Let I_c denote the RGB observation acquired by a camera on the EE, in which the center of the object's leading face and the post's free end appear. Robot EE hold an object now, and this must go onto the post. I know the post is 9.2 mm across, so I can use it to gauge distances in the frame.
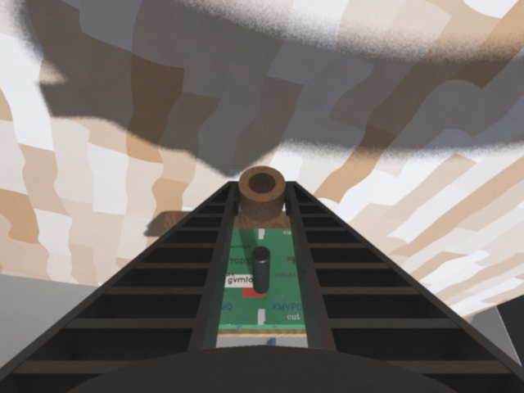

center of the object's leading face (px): (262, 204)
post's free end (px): (260, 253)
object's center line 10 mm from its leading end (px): (262, 188)
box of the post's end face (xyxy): [252, 246, 269, 261]
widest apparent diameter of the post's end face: 16 px
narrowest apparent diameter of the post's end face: 15 px
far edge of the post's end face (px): (260, 246)
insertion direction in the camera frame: [0.00, 0.62, 0.79]
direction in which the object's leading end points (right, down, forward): [0.00, 0.62, 0.79]
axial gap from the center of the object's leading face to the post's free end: 29.8 mm
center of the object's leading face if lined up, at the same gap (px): (260, 218)
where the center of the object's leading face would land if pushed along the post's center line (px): (262, 240)

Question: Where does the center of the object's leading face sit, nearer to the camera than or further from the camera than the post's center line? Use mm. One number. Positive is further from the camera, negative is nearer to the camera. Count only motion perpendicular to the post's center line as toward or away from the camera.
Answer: 7.2

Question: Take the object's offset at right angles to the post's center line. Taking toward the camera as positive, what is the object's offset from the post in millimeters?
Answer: -7.2 mm

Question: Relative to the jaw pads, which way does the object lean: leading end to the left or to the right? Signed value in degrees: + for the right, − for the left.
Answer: 0
